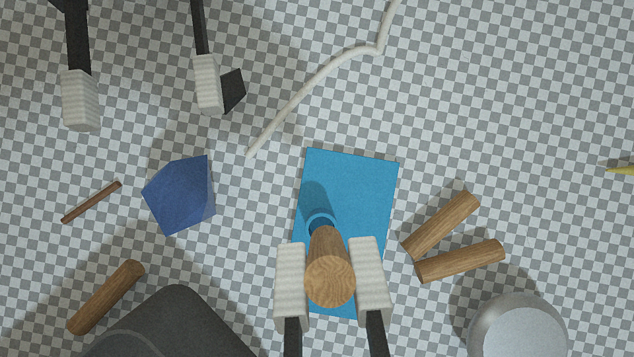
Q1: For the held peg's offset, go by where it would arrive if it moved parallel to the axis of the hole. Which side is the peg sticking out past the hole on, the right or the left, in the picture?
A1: right
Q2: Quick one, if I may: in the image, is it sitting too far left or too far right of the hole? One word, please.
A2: right
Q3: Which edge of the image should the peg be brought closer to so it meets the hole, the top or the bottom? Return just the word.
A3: bottom
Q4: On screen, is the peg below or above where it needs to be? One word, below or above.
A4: above
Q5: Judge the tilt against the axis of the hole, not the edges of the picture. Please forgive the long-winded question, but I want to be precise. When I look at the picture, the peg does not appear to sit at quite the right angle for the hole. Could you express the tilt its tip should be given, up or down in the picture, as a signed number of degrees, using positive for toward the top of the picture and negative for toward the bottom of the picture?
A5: +2.1°
